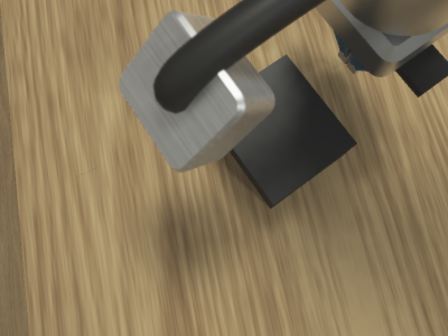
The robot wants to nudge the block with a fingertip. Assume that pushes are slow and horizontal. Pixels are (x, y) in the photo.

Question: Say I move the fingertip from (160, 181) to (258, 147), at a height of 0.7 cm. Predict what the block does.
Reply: It slides along with almost no turn.
